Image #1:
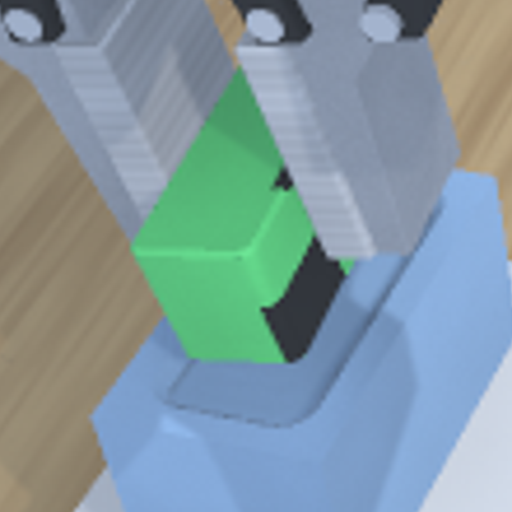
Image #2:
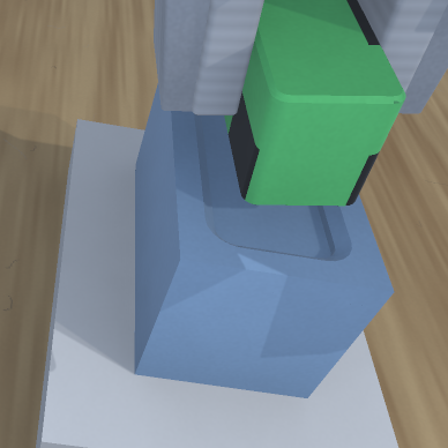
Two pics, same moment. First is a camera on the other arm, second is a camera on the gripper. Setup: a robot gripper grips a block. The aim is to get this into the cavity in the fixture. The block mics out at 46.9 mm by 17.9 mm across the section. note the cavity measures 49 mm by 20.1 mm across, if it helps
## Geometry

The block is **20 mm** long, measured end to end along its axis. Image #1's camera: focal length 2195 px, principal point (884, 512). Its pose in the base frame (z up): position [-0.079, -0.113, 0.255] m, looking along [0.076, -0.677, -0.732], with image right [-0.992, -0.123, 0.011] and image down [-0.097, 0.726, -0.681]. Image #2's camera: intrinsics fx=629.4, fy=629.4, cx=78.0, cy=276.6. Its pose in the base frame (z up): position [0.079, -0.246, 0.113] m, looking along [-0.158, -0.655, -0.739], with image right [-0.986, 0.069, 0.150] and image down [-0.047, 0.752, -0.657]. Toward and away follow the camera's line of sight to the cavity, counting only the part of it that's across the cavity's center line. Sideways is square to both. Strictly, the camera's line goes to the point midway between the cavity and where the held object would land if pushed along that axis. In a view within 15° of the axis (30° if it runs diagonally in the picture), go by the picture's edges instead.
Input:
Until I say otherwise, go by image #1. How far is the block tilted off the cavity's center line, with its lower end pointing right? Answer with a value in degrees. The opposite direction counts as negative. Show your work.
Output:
Lower end at (306, 245)
20 mm back along its center line: (255, 133)
If it were straight, that would be at (278, 130)
The difference has a component of 23.9 px left
At about 7.72 px/mm, that's 23.9 / 7.72 = 3.1 mm
Its tail end leans asin(3.1 / 20) = 9° that way, so its lower end points right
Answer: +9
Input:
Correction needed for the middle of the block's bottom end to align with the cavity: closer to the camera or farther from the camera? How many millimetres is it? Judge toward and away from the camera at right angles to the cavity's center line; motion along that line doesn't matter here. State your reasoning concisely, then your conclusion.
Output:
Image #1: lower end at (306, 245), cavity at (304, 289)
Image #2: lower end at (272, 113), cavity at (261, 150)
Let g be the gap along the axis, d the offset away from image #1's camera, and s the offset to the right in image #1
s ≈ 1.6 mm
In image #1 it looks 5.9 mm out along the axis: 0.77 g + 0.64 d = 5.9
In image #2 it looks -0.7 mm across the axis (right is positive): -0.82 d + 0.58 s = -0.7
Solving: g = 6.0 mm, d = 2.0 mm
Answer: 2.0 mm closer
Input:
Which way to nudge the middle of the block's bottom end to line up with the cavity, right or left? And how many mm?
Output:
1.6 mm left
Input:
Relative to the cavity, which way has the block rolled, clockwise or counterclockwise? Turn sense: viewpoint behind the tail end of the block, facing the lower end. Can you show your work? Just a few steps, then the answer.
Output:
Across its lower end, its midline runs from (252, 244) to (360, 247)
Matched to the cavity, that would run from (254, 241) to (358, 249)
So it's rolled about 3° counterclockwise
Answer: Counterclockwise
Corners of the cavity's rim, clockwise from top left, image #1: (313, 173), (438, 195), (295, 420), (157, 393)
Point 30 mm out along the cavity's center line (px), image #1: (262, 116)
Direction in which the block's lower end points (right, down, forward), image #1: [0.14, 0.65, 0.74]
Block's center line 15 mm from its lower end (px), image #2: (296, 36)
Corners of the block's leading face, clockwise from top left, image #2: (211, 42), (294, 43), (352, 205), (245, 204)
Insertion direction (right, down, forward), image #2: [-0.15, 0.66, 0.74]
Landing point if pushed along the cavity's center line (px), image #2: (260, 141)
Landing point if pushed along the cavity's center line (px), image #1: (313, 278)
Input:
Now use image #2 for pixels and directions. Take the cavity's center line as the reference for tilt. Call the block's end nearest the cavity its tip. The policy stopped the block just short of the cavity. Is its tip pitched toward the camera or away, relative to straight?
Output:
Its tip is pitched away from the camera.
